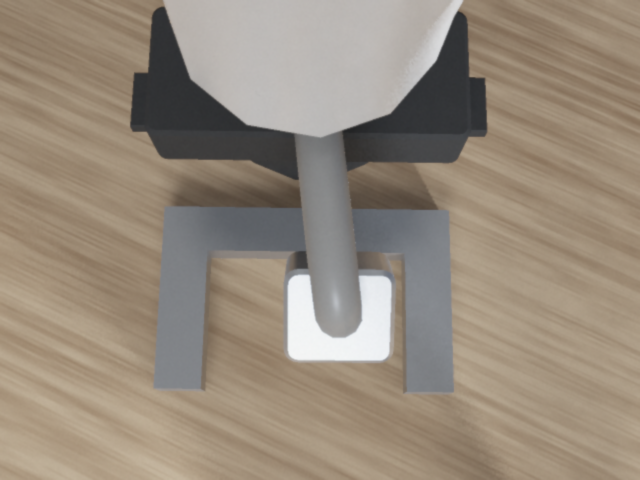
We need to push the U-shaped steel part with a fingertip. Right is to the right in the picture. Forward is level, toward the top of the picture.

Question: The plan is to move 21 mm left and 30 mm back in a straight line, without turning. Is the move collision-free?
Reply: No.
